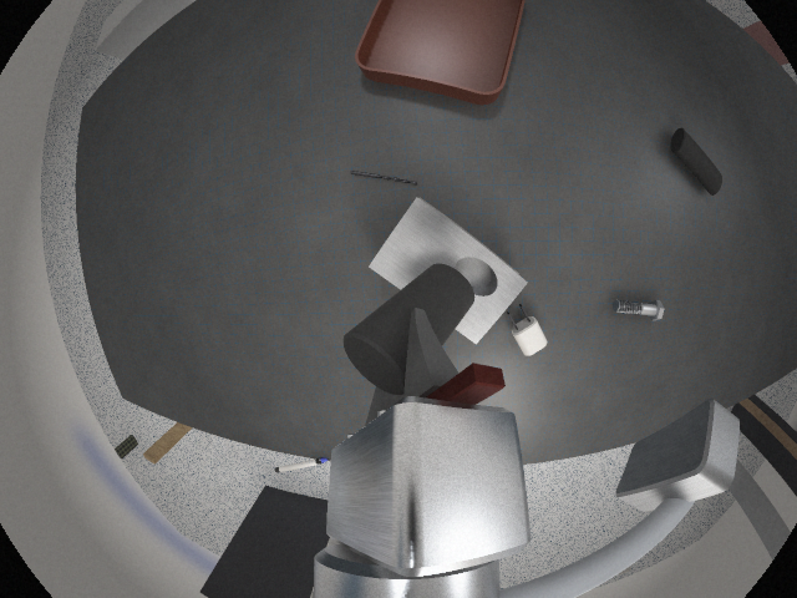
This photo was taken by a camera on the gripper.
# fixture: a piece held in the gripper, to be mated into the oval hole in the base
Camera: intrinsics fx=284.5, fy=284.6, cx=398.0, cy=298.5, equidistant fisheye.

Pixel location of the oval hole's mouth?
(476, 276)

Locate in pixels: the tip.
(451, 285)

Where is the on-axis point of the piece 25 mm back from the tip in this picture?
(432, 305)

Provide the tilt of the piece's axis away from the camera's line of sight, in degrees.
34

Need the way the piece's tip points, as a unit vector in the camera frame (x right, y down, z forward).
[0.53, -0.44, 0.72]

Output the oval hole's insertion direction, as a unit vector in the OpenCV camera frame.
[0.14, -0.28, 0.95]

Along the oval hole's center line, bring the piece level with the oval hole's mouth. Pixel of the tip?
(449, 275)

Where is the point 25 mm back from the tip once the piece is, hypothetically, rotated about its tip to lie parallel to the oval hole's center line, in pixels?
(453, 297)

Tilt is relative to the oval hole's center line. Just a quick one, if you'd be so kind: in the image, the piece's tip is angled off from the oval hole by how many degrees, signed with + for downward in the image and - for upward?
-13°

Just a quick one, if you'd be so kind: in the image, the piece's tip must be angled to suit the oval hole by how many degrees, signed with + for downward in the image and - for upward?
+13°

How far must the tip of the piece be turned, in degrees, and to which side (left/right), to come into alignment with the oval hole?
24 degrees, left

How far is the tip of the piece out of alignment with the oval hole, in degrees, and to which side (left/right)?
24 degrees, right

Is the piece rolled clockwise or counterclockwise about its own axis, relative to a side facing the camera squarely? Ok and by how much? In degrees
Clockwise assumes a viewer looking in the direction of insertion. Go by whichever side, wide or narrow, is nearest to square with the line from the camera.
3° counterclockwise

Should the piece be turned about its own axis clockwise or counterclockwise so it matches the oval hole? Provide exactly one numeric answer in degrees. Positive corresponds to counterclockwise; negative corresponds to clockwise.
0
